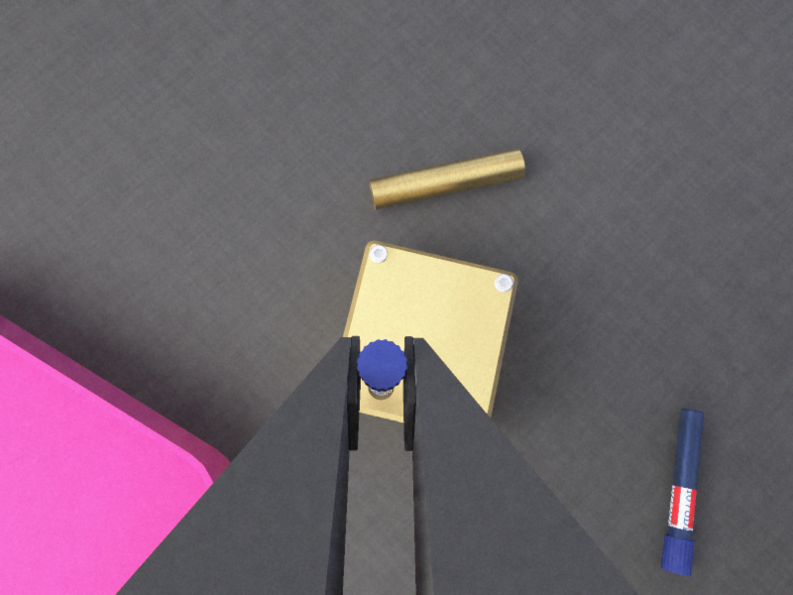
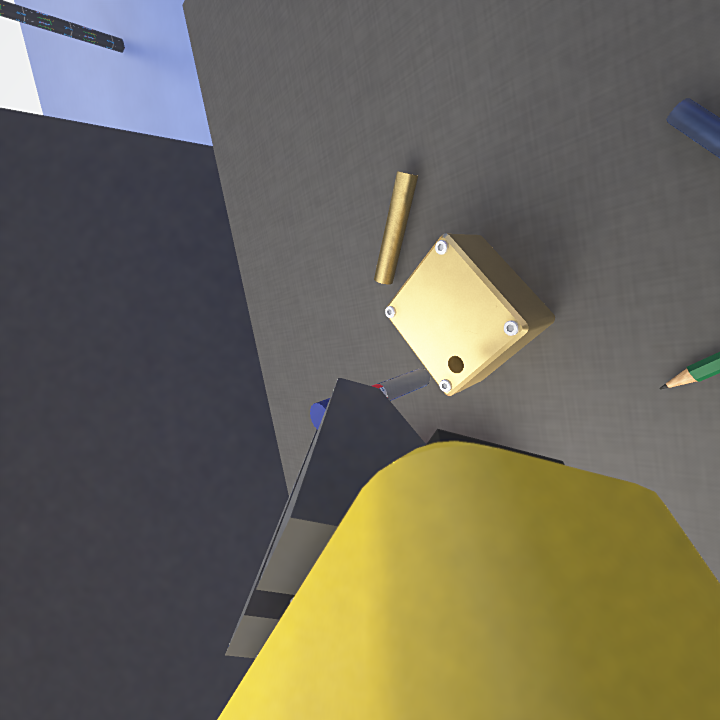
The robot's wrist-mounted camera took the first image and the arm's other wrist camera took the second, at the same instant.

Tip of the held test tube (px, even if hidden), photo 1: [381, 381]
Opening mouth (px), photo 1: [381, 386]
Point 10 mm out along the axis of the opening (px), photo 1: [381, 385]
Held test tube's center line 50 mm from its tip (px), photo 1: [382, 368]
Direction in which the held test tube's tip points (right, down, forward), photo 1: [-0.02, 0.19, 0.98]
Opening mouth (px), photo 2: [455, 364]
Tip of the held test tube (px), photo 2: [423, 376]
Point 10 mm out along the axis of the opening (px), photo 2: [444, 368]
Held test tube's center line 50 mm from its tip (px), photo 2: [343, 408]
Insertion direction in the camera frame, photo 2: [0.70, -0.20, 0.69]
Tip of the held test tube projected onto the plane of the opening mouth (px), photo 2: [455, 364]
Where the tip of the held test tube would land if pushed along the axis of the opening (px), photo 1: [381, 386]
